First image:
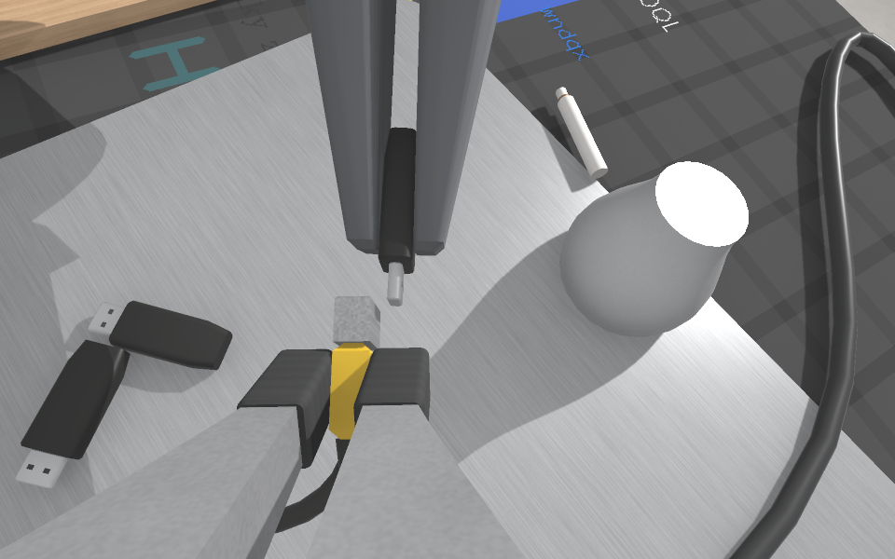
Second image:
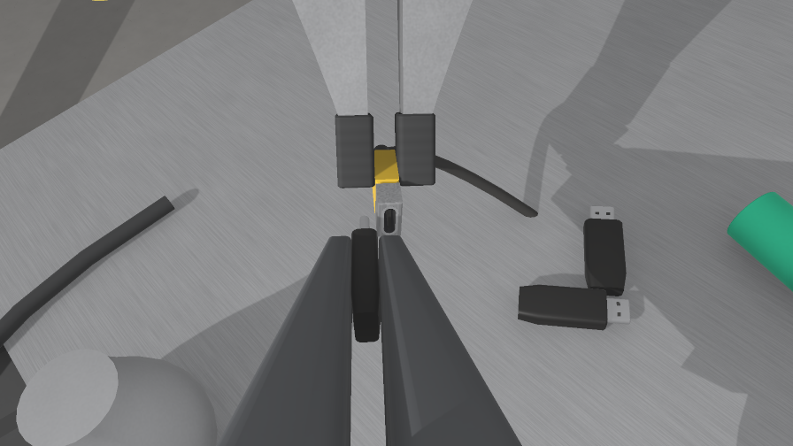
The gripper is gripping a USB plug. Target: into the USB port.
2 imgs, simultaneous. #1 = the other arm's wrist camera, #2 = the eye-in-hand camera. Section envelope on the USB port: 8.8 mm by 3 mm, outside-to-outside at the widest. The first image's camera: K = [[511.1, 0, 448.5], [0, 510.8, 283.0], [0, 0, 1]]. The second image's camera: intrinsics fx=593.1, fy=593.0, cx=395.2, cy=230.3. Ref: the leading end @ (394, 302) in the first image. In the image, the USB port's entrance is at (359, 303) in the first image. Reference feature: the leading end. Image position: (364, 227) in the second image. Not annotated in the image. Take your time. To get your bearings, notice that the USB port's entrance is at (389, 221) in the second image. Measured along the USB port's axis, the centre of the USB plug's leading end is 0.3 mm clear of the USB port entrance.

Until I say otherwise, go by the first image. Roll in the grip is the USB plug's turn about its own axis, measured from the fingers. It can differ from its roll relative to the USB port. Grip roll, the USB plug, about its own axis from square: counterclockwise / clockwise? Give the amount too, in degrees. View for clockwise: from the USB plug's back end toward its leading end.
counterclockwise, 1.8°
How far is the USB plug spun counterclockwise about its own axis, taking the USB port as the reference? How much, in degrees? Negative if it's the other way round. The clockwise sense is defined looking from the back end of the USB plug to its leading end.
2.3
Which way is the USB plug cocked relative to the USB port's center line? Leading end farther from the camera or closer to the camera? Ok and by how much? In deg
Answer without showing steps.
farther, 3.5°
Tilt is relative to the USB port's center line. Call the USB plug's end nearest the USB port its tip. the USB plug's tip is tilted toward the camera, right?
no
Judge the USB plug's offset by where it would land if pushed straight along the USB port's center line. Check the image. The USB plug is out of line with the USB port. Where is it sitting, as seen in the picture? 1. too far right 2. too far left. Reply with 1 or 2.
1
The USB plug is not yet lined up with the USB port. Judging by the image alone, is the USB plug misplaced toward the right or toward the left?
Toward the right
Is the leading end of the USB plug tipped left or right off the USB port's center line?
left
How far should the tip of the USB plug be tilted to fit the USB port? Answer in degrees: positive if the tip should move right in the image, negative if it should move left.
+2.1°
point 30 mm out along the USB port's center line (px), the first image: (363, 157)
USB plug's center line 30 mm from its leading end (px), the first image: (402, 155)
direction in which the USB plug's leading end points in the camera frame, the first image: [-0.03, 0.98, -0.21]
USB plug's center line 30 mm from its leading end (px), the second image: (366, 315)
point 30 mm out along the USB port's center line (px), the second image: (401, 313)
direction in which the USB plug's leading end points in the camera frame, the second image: [-0.05, -0.66, 0.75]
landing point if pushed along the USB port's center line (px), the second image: (364, 226)
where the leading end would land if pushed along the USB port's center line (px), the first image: (394, 304)
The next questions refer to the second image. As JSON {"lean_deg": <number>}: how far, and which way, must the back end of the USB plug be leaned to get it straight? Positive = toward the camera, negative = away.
{"lean_deg": -3.4}
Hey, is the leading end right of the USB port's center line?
no
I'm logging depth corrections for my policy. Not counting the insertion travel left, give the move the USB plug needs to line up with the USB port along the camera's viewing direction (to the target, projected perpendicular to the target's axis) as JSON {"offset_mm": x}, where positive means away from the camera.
{"offset_mm": -1.0}
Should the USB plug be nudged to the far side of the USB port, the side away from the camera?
No
